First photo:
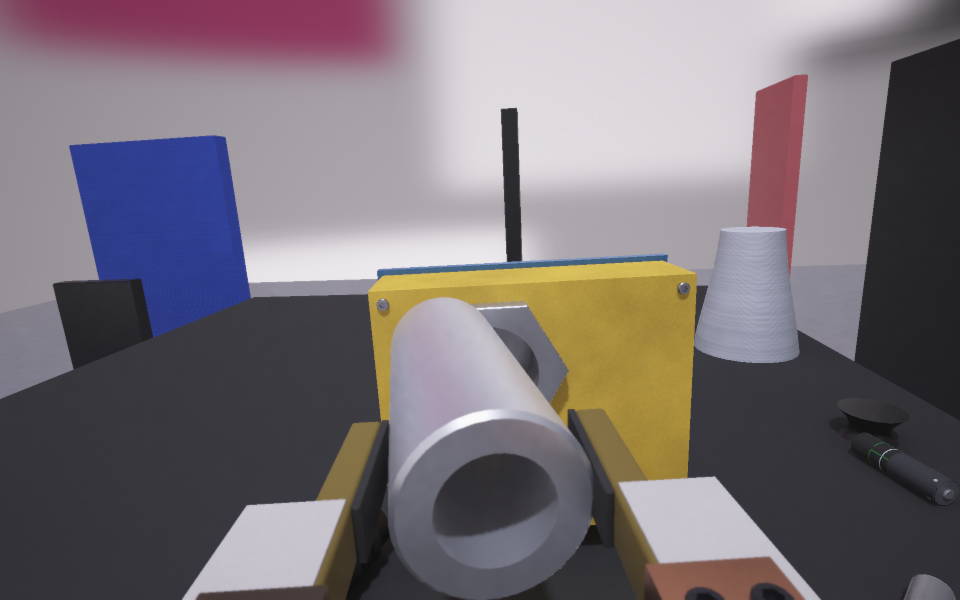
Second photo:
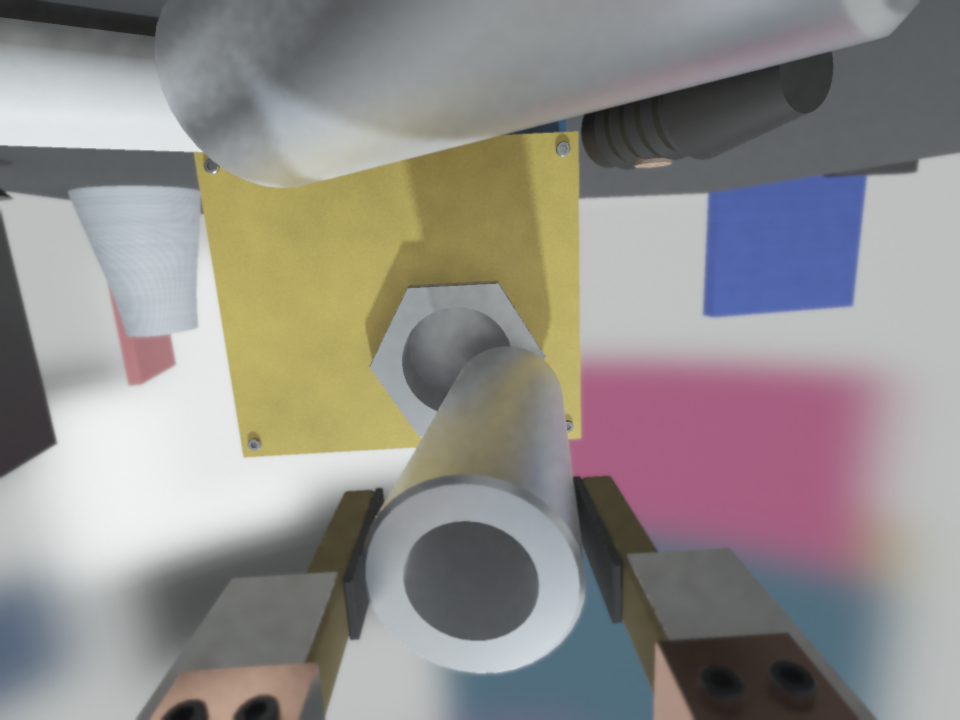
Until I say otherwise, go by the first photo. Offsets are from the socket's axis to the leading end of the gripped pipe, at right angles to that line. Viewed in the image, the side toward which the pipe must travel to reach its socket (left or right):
Right

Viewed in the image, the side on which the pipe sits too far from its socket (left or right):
Left

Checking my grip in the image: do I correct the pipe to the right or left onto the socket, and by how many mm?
Right, 17.7 mm

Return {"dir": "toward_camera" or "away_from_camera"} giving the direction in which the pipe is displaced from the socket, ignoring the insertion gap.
{"dir": "toward_camera"}

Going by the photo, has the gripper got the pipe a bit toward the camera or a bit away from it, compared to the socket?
A bit toward the camera, 13.0 mm.

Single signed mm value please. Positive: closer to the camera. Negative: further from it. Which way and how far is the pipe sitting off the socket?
13.0

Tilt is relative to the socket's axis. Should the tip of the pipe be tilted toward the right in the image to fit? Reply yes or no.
yes
